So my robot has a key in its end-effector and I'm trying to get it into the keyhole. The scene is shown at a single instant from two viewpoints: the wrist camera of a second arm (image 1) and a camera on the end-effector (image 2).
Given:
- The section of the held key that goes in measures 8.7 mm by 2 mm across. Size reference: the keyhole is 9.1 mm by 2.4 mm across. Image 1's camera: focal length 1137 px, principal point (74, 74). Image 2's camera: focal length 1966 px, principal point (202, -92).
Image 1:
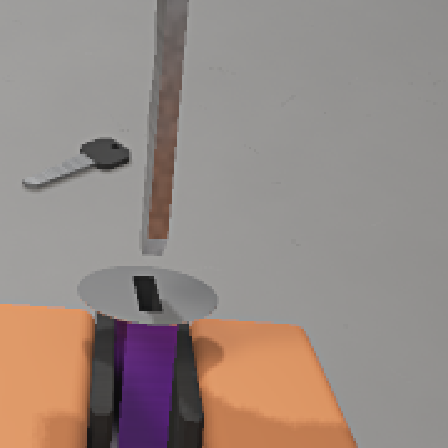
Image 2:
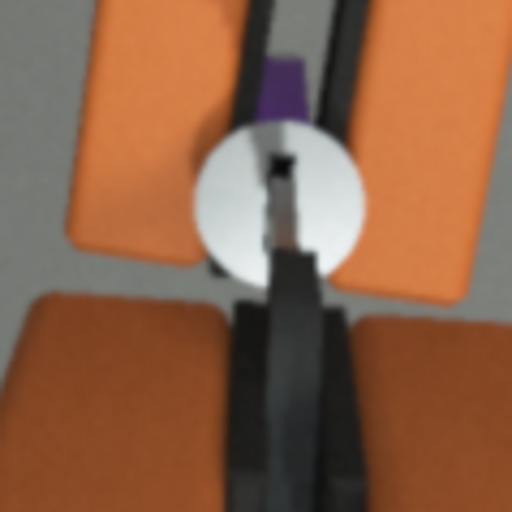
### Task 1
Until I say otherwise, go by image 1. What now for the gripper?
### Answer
It's lined up and straight, so slide it straight in.
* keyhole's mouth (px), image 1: (147, 293)
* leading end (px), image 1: (151, 250)
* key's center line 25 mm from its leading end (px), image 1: (170, 12)
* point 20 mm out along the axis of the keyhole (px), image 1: (162, 108)
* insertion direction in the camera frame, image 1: [-0.06, 0.97, 0.22]
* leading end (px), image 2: (279, 220)
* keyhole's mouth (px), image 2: (279, 204)
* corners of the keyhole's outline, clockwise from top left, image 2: (269, 152), (296, 154), (289, 256), (262, 254)
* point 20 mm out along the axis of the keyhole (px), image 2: (281, 276)
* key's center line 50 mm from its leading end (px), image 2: (287, 461)
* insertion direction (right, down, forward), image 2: [0.03, -0.13, 0.99]
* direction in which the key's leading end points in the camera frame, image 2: [0.03, -0.13, 0.99]
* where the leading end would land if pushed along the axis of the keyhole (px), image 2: (279, 204)
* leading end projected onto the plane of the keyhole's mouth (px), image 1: (147, 293)
